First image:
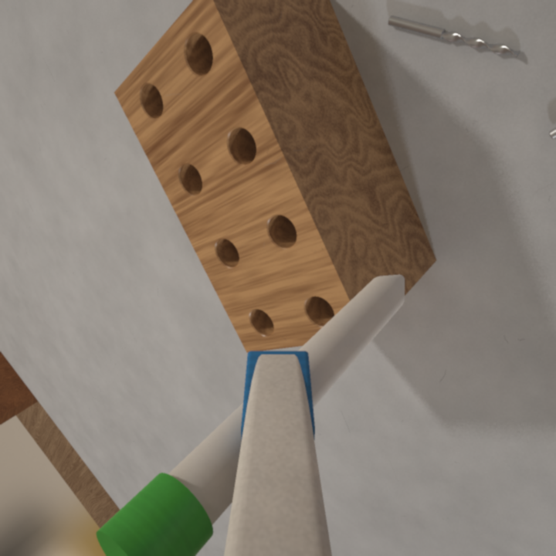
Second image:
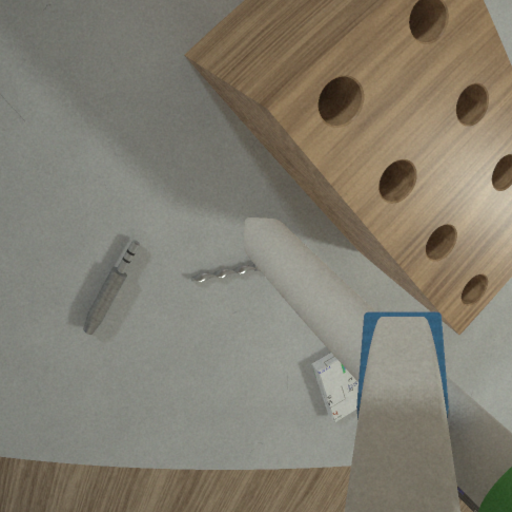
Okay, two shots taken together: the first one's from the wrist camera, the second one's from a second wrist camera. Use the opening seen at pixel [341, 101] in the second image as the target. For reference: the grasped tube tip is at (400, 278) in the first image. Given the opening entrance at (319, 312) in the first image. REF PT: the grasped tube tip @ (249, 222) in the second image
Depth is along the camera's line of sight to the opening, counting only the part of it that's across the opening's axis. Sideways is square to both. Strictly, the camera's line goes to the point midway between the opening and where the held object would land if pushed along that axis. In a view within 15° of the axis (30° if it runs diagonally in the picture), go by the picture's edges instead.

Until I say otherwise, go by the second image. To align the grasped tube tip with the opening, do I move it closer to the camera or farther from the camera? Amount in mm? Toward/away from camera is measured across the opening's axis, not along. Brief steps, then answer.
The second image: tip at (249, 222), opening at (341, 101)
The first image: tip at (400, 278), opening at (319, 312)
Let g be the gap along the axis, d the offset away from the second image's camera, and s the offset downward in the second image
s ≈ 39.2 mm
In the second image it looks -7.6 mm out along the axis: 0.58 g + 0.8 d - 0.19 s = -7.6
In the first image it looks -26.8 mm out along the axis: 0.71 g - 0.16 d - 0.69 s = -26.8
Solving: g = 0.3 mm, d = -0.4 mm
=> 0.4 mm farther
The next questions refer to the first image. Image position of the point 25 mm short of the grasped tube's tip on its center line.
(364, 315)
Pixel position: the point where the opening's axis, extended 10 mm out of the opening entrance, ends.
(304, 324)
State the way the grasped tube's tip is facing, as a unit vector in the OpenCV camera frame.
[0.59, -0.42, 0.69]
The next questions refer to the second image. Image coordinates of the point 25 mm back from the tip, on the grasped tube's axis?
(292, 268)
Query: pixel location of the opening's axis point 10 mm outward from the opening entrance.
(362, 112)
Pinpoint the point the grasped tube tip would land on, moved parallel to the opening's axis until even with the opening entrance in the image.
(249, 222)
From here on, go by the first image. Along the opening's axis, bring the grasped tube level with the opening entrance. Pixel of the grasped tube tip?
(400, 278)
